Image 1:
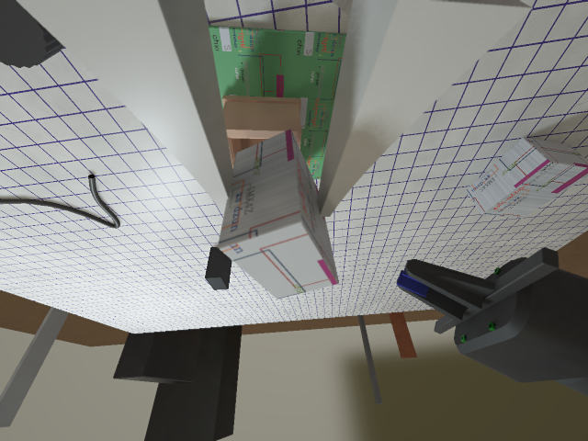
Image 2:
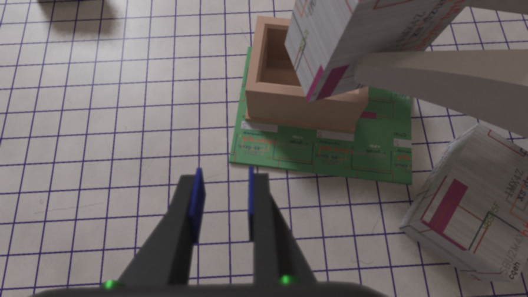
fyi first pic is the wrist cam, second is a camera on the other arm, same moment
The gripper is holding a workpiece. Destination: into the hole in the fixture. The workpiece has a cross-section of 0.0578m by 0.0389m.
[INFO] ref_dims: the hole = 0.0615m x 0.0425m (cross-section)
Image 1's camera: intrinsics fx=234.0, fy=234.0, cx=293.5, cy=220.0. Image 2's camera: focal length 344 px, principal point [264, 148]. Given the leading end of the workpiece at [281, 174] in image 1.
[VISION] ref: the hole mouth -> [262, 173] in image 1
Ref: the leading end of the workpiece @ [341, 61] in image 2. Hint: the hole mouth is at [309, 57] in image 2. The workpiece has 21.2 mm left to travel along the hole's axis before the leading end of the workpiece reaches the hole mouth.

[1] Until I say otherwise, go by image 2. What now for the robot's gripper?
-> Swing the workpiece's tail end 6° left, pivoting on its leading end. Roll it 26° clockwise, as seen from its tail end. Shift the workpiece 19.5 mm left and 12.1 mm to the far side. Then guide it straight in.
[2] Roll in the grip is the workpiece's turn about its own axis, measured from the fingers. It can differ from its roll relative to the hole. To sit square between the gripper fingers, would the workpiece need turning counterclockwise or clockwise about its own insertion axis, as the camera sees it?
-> Clockwise
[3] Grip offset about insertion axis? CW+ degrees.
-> -26°
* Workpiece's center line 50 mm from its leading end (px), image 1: [284, 226]
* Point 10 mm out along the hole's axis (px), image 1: [262, 181]
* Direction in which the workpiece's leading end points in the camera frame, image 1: [-0.06, -0.73, 0.68]
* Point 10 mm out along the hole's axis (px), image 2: [311, 48]
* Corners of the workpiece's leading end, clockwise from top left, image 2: [285, 45], [371, 24], [397, 77], [308, 101]
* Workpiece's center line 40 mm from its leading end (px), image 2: [368, 15]
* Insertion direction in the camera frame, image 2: [0.00, 0.33, 0.94]
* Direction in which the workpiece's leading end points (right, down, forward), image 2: [-0.09, 0.31, 0.95]
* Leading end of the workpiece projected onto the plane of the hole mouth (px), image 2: [334, 80]
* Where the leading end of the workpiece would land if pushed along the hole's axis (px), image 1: [281, 156]
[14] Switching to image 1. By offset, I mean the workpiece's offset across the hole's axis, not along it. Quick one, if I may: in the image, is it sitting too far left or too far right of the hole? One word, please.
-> right
